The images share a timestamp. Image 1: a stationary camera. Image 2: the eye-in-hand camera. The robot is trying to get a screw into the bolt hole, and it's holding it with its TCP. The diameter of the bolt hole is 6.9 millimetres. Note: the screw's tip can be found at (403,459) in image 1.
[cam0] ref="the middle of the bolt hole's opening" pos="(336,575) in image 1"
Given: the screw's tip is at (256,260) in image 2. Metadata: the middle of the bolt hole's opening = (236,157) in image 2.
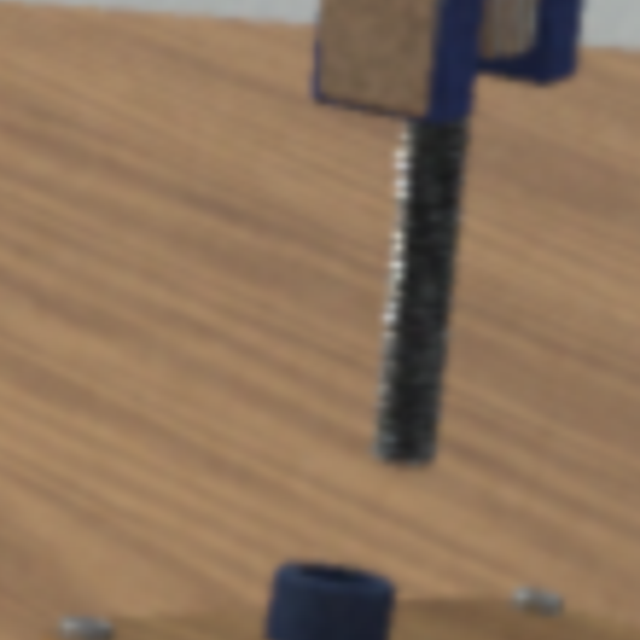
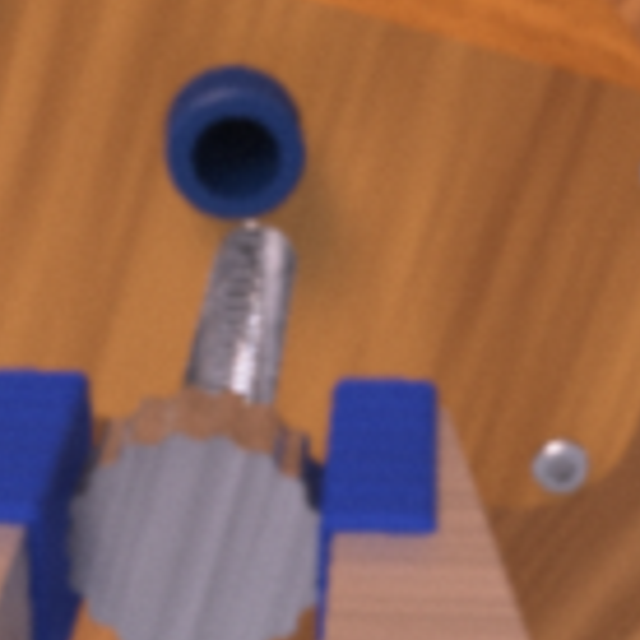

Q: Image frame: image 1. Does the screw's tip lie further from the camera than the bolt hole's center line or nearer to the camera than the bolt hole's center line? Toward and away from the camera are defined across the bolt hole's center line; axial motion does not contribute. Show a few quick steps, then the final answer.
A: Image 1: leading end at (403,459), bolt hole at (336,575)
Image 2: leading end at (256,260), bolt hole at (236,157)
Let g be the gap along the axis, d the offset away from image 1's camera, and s the offset to the right in image 1
s ≈ 4.0 mm
In image 1 it looks 10.8 mm out along the axis: 0.98 g + 0.19 d = 10.8
In image 2 it looks 0.7 mm across the axis (right is positive): 0.94 d + 0.34 s = 0.7
Solving: g = 11.2 mm, d = -0.7 mm
=> Nearer
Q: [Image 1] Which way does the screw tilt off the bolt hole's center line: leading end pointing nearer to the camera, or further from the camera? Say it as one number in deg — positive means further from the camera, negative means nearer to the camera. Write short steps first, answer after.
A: If it were straight, the screw would be seen about 80° from end-on
It's seen about 74° from end-on
Its back end leans 80 - 74 = 6° nearer to the camera, so its leading end points further from the camera
=> +6
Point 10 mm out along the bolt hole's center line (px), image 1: (355,462)
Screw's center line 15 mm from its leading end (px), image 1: (420,290)
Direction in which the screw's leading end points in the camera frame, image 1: [-0.05, 0.94, 0.33]
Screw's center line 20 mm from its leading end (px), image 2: (232,375)
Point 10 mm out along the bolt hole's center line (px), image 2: (240,204)
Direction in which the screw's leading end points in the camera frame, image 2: [0.00, -0.38, 0.92]
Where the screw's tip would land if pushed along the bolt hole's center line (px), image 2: (250,205)
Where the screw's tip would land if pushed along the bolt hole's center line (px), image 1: (382,584)
